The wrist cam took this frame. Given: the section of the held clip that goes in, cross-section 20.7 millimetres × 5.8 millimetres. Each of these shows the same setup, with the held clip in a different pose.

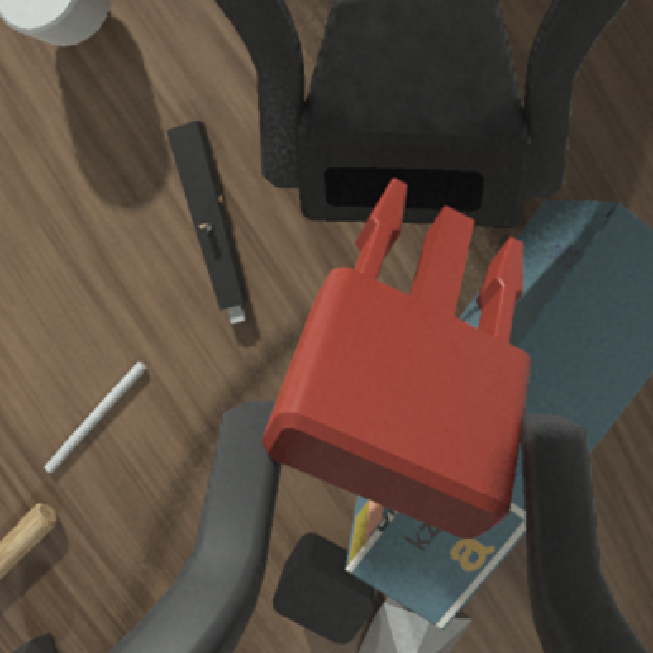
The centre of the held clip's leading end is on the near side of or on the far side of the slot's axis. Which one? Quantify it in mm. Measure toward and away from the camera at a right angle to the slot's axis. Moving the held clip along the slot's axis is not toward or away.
near side, 0.7 mm
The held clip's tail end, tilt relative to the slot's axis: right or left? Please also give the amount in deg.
left, 10 degrees
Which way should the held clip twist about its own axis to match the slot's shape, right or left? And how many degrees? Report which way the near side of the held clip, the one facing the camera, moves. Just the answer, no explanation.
left, 24 degrees
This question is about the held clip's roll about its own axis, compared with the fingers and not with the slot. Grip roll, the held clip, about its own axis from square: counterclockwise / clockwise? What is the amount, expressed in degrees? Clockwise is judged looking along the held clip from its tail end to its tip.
clockwise, 23 degrees
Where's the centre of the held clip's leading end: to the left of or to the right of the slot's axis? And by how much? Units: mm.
right, 6.2 mm
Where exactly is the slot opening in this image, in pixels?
[403, 188]
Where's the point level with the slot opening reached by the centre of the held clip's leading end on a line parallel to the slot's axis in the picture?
[448, 185]

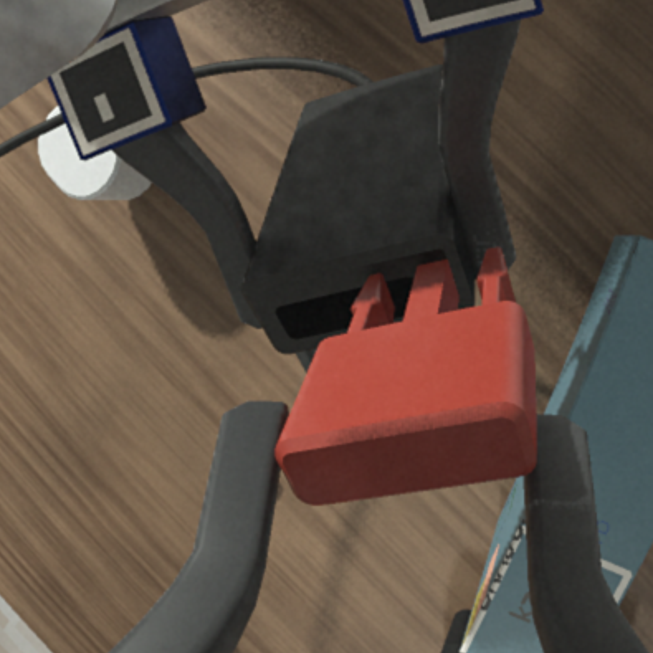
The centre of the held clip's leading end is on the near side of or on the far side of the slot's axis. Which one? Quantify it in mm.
near side, 7.7 mm
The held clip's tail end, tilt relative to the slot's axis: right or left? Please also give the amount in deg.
left, 5 degrees
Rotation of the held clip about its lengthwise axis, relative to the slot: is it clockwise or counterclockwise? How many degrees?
counterclockwise, 1 degree
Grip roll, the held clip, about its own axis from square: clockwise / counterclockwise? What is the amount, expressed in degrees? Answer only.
counterclockwise, 19 degrees
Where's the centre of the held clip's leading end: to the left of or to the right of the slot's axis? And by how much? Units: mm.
right, 11.9 mm
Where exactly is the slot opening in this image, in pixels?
[350, 309]
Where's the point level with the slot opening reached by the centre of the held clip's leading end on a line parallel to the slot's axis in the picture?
[439, 275]

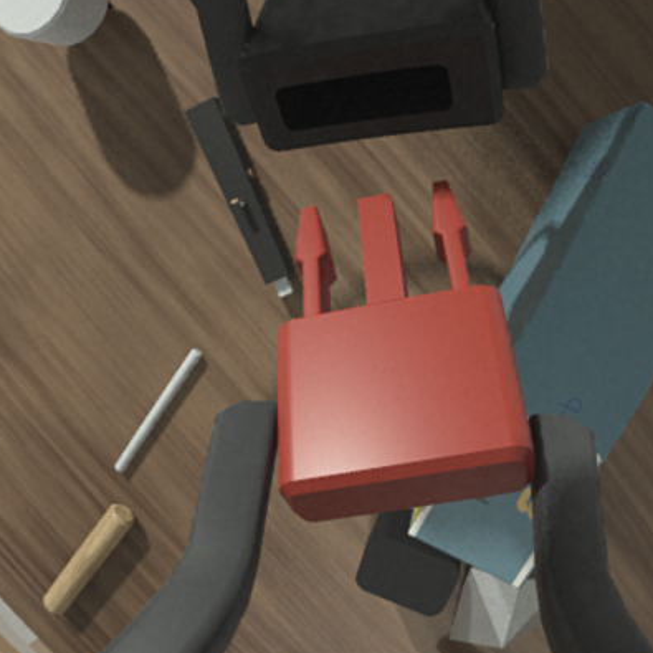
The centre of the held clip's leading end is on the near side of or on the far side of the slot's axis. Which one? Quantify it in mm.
far side, 11.3 mm
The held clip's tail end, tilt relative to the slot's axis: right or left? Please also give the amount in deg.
right, 7 degrees
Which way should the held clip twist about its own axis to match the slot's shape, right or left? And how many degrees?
right, 1 degree
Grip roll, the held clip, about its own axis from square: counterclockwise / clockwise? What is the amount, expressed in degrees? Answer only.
counterclockwise, 11 degrees
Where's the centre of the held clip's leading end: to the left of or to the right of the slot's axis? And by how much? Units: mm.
right, 3.0 mm
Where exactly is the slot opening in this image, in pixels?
[363, 97]
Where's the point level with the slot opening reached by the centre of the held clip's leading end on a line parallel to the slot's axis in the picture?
[380, 171]

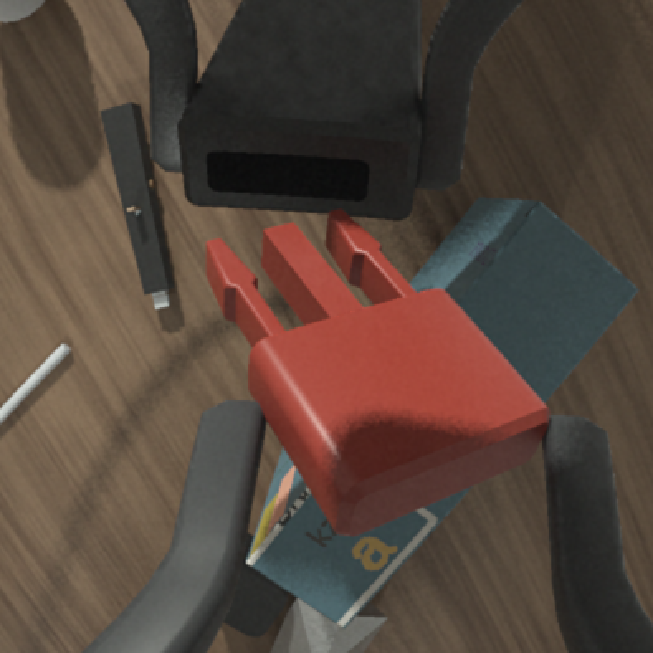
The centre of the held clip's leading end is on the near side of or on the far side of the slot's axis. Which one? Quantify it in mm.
far side, 2.7 mm
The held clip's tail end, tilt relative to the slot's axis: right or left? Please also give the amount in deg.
right, 33 degrees
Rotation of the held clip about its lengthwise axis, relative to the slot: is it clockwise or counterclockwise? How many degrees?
clockwise, 4 degrees
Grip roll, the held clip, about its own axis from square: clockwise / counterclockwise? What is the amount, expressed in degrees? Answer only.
clockwise, 10 degrees
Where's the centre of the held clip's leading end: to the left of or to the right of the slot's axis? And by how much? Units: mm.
right, 0.6 mm
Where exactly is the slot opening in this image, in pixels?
[286, 175]
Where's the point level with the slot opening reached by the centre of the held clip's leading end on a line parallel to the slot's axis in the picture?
[287, 192]

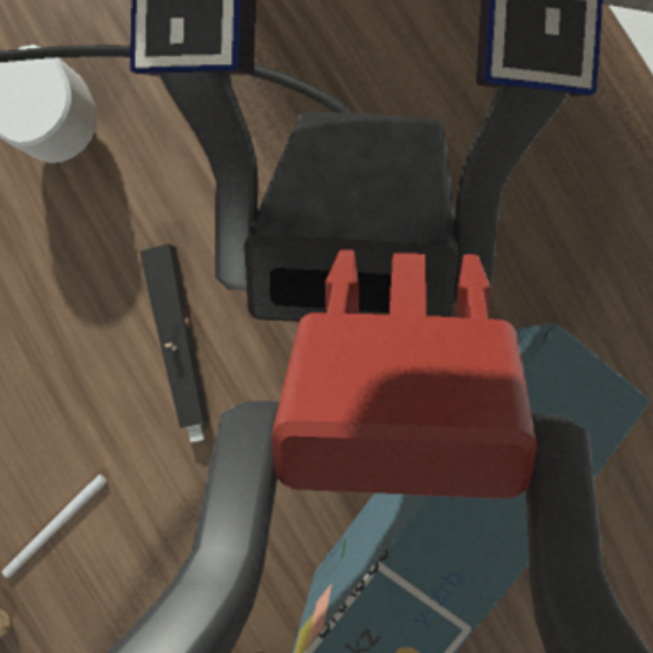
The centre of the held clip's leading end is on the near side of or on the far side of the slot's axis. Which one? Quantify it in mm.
near side, 9.4 mm
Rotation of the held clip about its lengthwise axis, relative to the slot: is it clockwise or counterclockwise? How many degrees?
counterclockwise, 2 degrees
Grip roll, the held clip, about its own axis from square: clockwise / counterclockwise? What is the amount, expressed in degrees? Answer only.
0 degrees
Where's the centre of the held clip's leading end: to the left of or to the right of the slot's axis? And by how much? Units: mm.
right, 9.3 mm
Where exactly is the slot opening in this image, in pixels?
[340, 290]
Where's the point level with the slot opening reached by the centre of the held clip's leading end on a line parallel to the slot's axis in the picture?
[409, 241]

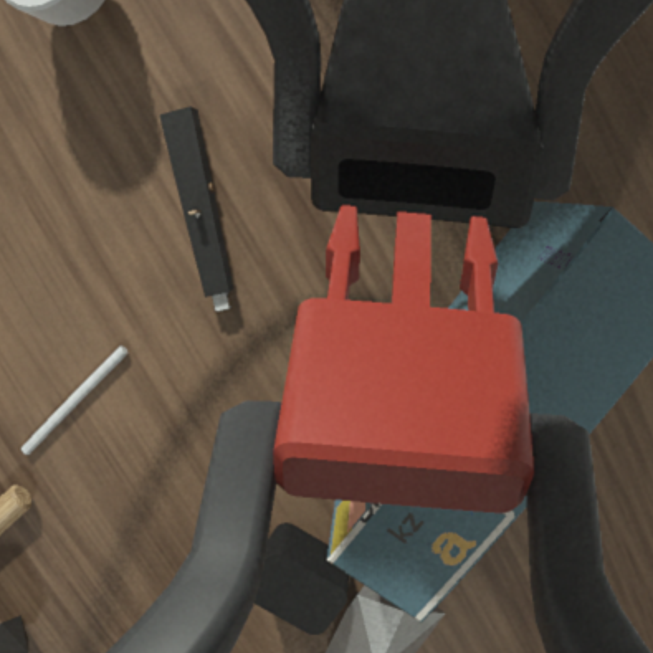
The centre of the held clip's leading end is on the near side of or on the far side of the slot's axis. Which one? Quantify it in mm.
0.0 mm
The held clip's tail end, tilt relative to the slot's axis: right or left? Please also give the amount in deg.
0 degrees
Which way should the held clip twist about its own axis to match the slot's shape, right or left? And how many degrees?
0 degrees
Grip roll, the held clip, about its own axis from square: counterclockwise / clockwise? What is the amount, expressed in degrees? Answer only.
clockwise, 3 degrees
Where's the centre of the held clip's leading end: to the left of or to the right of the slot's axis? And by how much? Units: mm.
left, 0.3 mm
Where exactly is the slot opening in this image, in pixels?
[416, 184]
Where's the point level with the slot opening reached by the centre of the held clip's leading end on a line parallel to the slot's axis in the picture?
[413, 183]

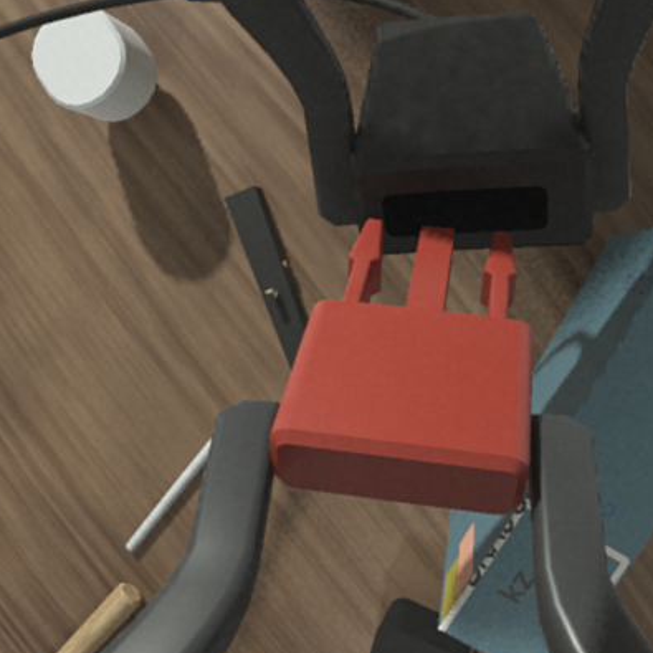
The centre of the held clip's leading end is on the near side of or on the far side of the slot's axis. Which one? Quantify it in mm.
far side, 3.0 mm
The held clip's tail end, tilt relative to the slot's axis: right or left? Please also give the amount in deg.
left, 5 degrees
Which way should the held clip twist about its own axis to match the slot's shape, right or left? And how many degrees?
left, 8 degrees
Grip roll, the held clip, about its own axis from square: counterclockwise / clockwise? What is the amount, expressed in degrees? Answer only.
0 degrees
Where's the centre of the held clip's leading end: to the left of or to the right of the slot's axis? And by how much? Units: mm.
left, 3.8 mm
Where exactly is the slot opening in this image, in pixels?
[465, 211]
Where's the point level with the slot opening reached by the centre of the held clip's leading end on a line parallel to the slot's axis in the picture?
[437, 230]

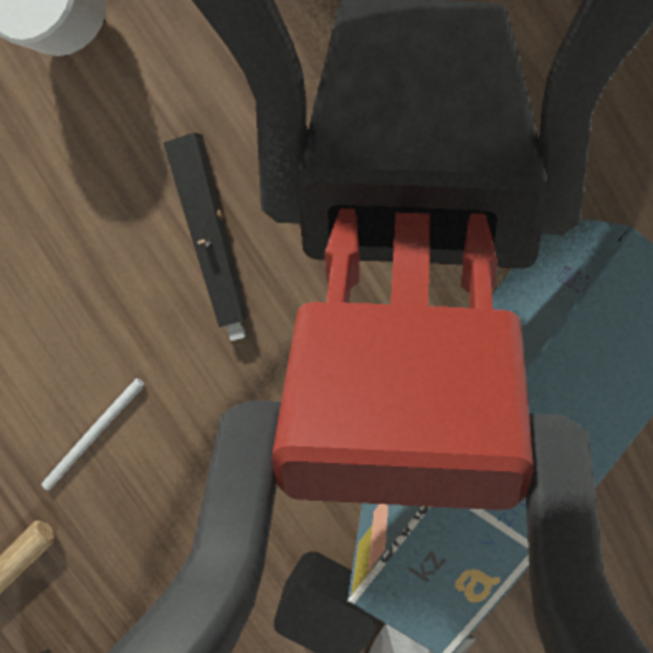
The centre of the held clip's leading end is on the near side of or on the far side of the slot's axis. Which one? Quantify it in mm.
0.0 mm
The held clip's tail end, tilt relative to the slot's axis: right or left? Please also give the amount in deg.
0 degrees
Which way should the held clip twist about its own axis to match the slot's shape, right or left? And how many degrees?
0 degrees
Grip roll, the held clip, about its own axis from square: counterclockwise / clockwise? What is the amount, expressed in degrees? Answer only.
0 degrees
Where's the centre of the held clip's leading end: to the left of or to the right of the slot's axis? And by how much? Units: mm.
0.0 mm
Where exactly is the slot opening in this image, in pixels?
[412, 228]
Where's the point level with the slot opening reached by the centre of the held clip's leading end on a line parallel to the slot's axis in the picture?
[412, 228]
